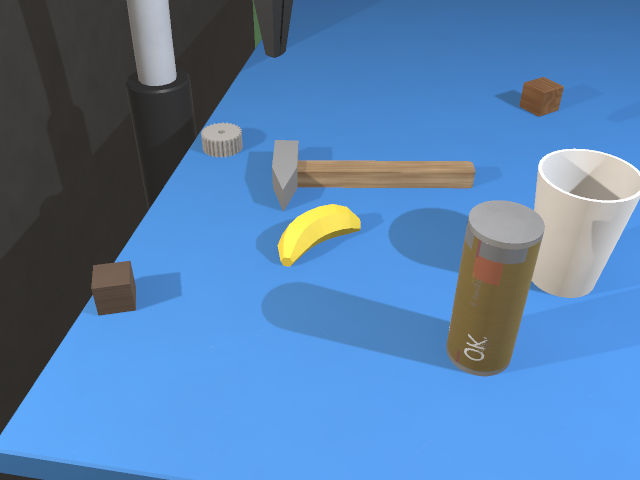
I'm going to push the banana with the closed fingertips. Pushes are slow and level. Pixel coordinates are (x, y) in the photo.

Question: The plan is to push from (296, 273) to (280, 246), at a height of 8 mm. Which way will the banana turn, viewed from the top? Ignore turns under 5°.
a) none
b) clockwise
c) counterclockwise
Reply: b

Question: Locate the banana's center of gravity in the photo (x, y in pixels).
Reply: (316, 229)
